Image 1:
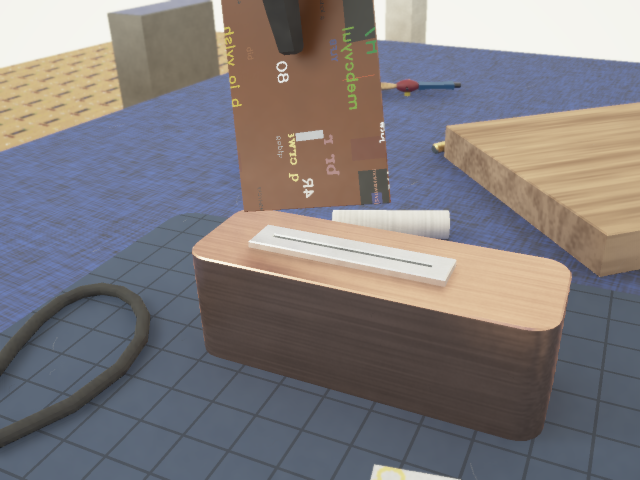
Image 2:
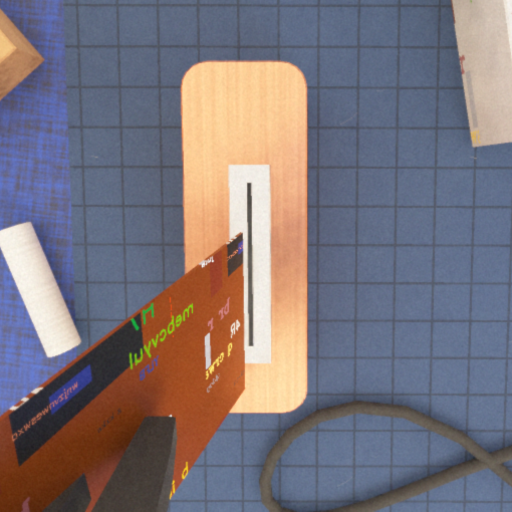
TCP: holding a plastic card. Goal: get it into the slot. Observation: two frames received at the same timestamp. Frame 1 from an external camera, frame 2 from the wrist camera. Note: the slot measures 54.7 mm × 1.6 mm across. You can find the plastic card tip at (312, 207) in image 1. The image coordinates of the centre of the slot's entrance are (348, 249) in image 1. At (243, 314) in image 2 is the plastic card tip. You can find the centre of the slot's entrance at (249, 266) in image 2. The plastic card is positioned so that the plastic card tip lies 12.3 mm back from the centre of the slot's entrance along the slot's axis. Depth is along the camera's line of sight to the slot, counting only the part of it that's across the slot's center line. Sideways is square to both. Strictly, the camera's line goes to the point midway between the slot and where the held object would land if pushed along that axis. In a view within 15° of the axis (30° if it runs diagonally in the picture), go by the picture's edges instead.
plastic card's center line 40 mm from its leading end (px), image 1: (300, 80)
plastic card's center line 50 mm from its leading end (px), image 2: (143, 427)
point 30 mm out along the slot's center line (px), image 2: (236, 288)
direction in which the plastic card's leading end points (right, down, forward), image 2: [0.30, -0.29, 0.91]
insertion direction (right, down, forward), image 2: [0.00, -0.08, 1.00]
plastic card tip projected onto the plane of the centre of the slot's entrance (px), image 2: (248, 303)
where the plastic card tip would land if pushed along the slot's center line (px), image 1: (314, 241)
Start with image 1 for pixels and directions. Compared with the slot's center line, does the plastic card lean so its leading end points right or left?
right
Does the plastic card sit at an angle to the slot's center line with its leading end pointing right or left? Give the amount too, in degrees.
right, 4°
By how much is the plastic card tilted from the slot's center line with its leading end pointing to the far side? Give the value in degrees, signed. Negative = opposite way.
-21
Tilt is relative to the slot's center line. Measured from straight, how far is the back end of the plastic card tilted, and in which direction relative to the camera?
21°, away from the camera
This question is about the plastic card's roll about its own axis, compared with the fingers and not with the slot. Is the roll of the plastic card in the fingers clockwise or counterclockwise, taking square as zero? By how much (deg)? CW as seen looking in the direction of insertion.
clockwise, 2°
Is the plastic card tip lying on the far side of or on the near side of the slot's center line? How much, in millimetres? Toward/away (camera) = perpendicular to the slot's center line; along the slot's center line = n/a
far side, 5.8 mm
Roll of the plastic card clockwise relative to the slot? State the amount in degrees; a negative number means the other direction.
4
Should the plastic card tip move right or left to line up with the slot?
right
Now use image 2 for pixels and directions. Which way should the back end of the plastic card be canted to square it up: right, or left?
It should be canted right.
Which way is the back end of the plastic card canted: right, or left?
It's canted left.
